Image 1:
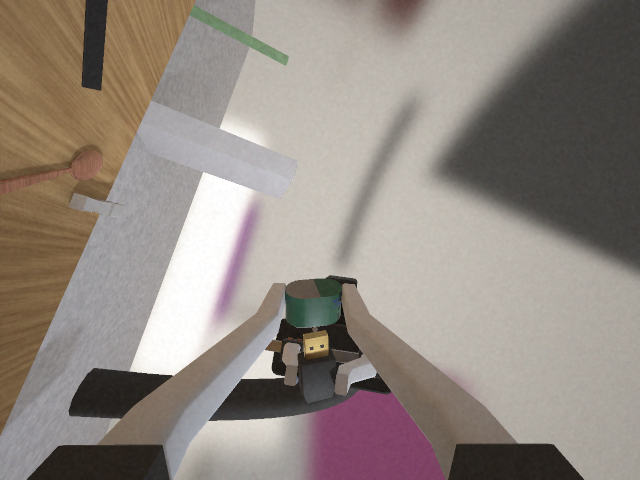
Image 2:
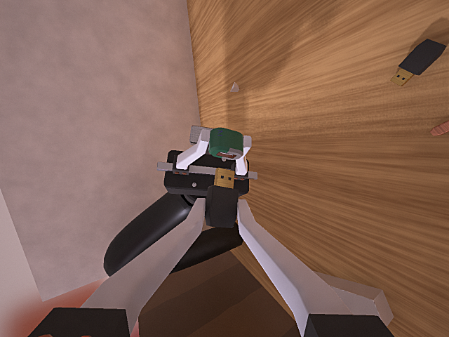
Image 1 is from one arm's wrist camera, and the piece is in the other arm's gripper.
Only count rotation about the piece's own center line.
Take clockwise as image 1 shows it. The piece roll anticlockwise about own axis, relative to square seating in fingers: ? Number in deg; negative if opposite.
24.9

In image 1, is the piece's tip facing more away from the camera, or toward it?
toward
